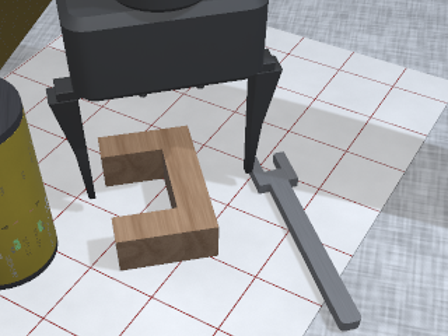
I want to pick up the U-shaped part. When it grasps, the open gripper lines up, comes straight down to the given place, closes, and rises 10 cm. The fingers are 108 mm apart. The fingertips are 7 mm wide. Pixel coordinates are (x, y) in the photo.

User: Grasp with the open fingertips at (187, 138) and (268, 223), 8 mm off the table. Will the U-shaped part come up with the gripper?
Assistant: No.
